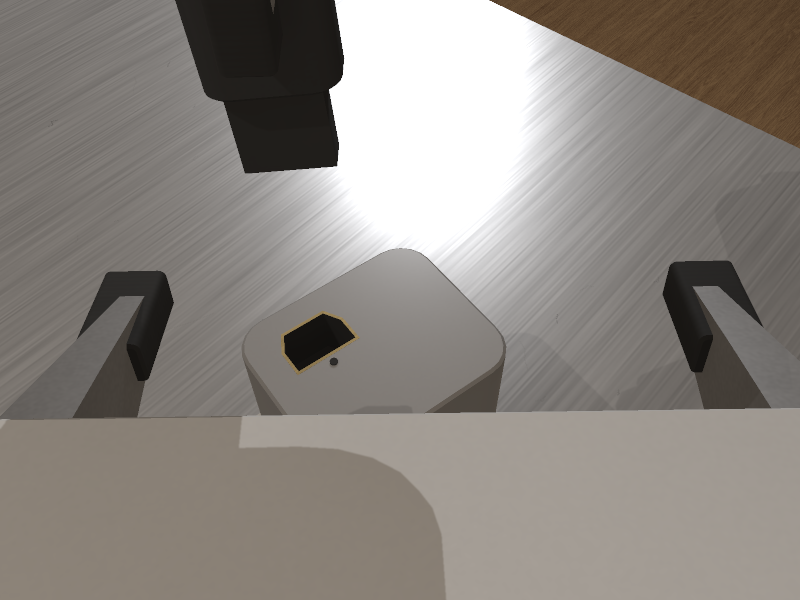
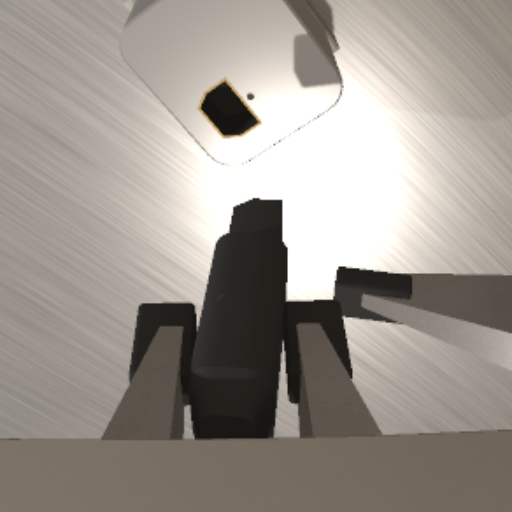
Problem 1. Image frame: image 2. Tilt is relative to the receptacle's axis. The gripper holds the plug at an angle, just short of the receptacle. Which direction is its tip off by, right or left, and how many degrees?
Right, 6 degrees
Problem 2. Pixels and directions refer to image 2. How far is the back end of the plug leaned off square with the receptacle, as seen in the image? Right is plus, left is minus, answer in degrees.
-6°
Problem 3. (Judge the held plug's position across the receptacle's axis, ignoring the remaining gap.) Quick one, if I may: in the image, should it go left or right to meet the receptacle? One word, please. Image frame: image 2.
left
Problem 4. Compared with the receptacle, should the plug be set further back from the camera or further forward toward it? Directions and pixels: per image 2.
Further back
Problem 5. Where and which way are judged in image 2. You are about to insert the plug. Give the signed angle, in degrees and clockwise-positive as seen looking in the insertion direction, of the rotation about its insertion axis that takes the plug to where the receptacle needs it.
-36°
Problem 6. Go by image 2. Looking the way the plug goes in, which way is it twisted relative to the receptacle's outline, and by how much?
Clockwise, 36°
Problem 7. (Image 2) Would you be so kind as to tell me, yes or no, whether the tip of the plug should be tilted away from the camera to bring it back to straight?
Yes
